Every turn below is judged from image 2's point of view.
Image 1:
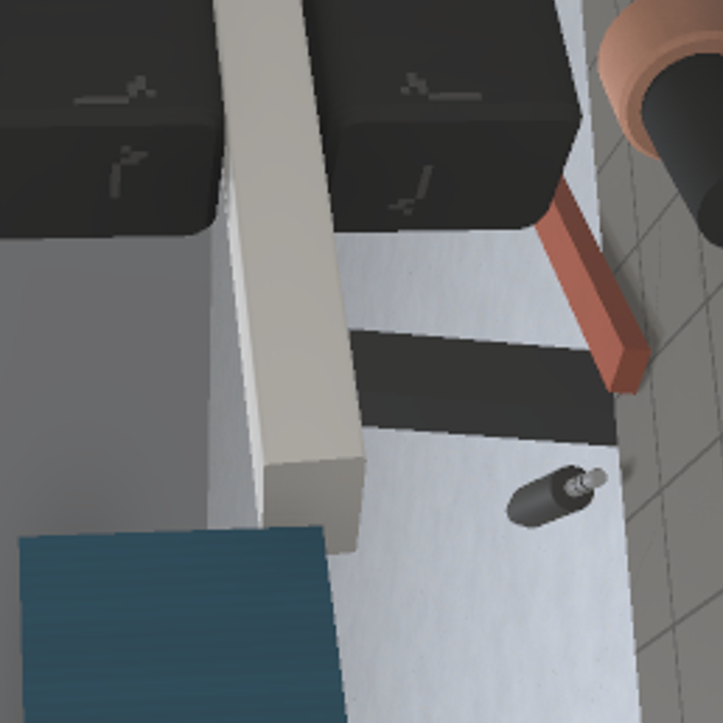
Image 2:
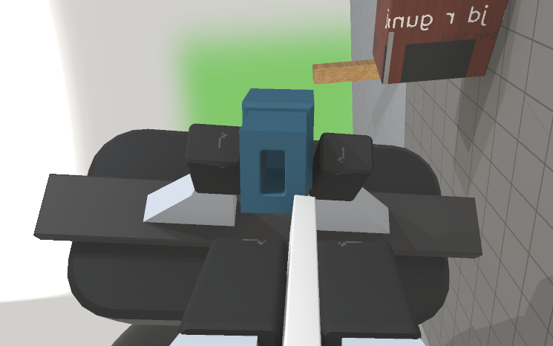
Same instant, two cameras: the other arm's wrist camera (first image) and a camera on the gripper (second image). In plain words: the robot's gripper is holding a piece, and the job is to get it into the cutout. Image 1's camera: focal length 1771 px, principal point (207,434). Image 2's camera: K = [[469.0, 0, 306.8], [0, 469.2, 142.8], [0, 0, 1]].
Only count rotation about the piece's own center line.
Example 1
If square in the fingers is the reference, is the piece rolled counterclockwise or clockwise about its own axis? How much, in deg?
5 degrees clockwise

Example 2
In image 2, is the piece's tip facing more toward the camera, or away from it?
Away
